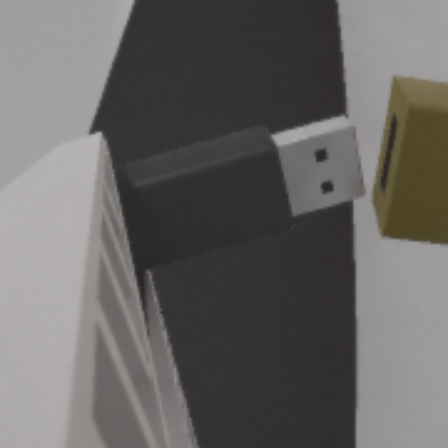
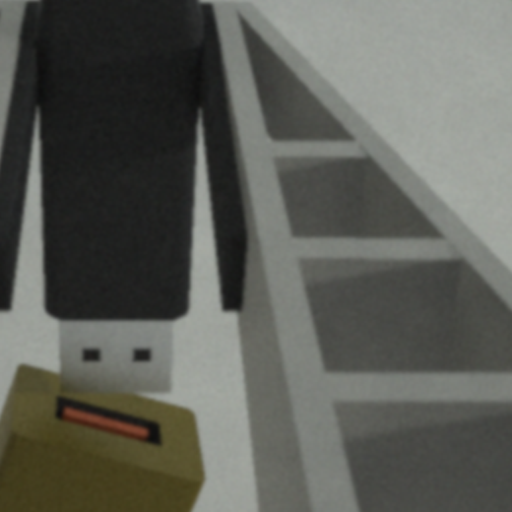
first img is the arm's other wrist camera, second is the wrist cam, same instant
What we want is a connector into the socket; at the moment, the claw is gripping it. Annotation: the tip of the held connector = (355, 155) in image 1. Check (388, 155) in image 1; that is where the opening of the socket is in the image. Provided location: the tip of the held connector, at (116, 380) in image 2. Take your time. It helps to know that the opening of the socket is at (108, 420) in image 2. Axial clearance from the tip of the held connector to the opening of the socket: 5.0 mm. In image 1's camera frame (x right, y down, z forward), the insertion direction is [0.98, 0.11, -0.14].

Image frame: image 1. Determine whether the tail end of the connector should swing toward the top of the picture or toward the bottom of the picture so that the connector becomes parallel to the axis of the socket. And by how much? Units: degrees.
Up, 21°
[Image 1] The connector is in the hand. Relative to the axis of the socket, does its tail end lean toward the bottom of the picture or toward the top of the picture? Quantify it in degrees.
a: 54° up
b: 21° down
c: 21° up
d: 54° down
b
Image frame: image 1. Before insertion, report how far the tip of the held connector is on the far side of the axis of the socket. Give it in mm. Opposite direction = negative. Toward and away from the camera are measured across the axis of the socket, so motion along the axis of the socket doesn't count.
0.3
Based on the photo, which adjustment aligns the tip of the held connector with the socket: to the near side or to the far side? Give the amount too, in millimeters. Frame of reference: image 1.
Near side, 0.3 mm
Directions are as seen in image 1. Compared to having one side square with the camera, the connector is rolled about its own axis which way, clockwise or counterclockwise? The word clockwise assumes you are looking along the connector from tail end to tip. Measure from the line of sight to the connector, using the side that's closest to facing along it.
Clockwise
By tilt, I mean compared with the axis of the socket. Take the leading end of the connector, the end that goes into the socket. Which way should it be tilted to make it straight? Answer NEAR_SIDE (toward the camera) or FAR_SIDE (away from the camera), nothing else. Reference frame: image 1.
NEAR_SIDE
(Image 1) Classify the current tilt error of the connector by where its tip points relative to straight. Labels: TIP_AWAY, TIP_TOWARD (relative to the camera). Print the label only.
TIP_AWAY
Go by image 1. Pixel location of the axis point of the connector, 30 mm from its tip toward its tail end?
(164, 209)
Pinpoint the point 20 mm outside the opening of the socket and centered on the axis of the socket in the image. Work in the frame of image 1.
(258, 139)
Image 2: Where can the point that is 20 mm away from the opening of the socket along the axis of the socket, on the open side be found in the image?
(169, 263)
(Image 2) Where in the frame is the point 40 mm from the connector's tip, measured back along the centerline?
(119, 53)
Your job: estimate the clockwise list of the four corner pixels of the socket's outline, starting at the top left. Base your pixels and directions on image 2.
(55, 394), (159, 422), (162, 447), (55, 418)
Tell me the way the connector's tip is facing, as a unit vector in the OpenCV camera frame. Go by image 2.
[-0.02, 0.87, 0.50]
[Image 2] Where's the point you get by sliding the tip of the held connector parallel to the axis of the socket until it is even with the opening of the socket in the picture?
(101, 418)
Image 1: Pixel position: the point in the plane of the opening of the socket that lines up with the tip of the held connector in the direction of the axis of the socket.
(387, 159)
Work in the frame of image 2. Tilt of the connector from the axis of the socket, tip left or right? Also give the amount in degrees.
Right, 15°
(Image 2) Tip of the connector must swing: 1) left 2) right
1
